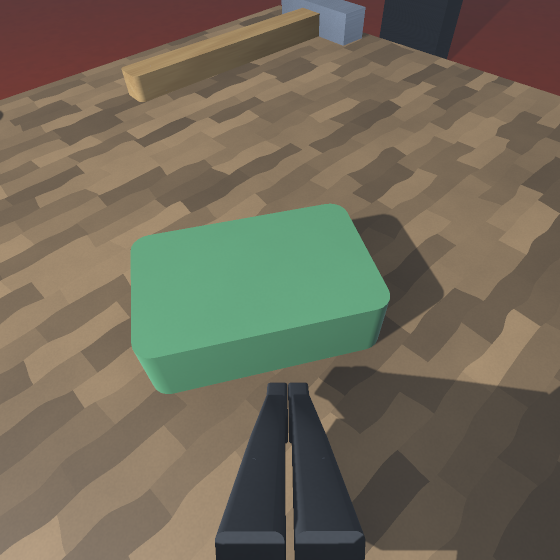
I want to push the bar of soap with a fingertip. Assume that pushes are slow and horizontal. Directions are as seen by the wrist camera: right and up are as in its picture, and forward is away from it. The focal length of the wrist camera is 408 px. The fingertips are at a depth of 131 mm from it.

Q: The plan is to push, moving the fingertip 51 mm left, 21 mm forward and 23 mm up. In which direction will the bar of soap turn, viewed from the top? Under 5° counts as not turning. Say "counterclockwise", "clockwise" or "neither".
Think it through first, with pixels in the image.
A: The push goes from (287, 394) to (149, 317).
In the image, it goes mostly left.
The center of mass is at (255, 291). Projected to the push's height, it's at (254, 285).
The push's line passes below the center of mass.
Pushing left, below the center of mass, turns it clockwise.
Answer: clockwise

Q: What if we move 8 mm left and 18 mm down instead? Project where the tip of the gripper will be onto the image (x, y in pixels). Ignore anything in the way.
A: (263, 452)

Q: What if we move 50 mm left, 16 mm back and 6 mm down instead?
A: (112, 432)

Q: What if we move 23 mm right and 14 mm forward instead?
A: (352, 383)
